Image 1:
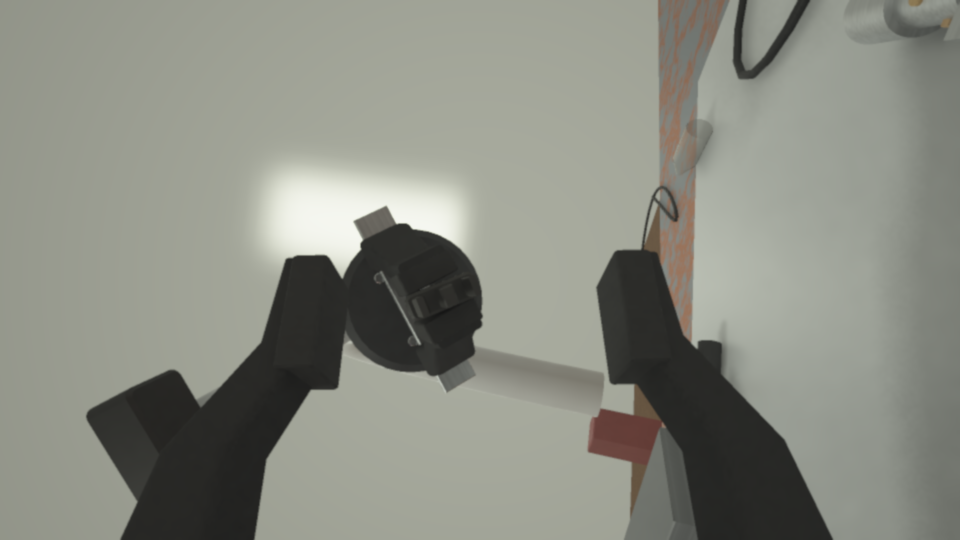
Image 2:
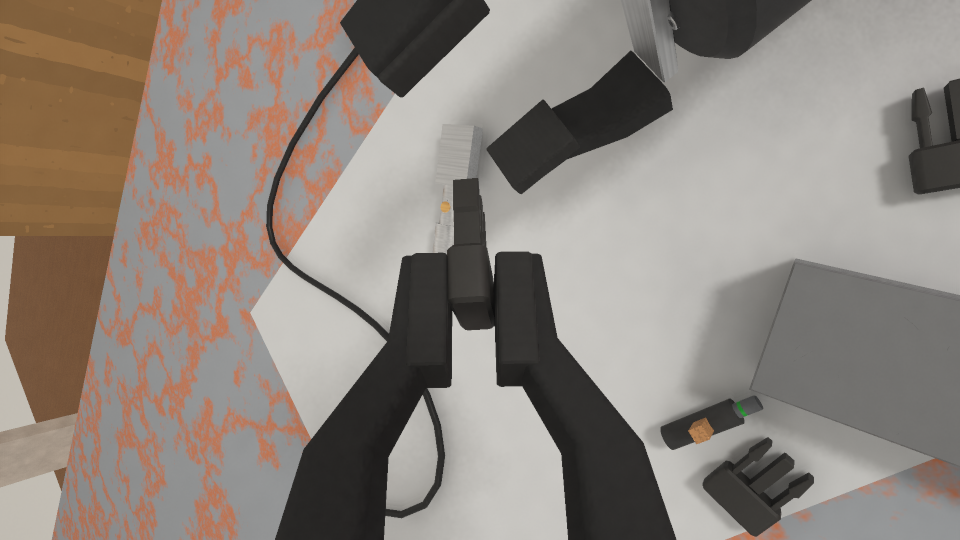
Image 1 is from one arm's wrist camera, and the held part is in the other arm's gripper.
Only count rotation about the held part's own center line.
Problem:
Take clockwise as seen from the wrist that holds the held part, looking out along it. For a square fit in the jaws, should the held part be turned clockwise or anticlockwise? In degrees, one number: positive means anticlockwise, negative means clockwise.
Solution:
-6
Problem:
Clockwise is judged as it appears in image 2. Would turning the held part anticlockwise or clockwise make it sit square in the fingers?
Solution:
Clockwise
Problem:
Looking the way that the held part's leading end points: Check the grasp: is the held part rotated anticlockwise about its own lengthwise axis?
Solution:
Yes
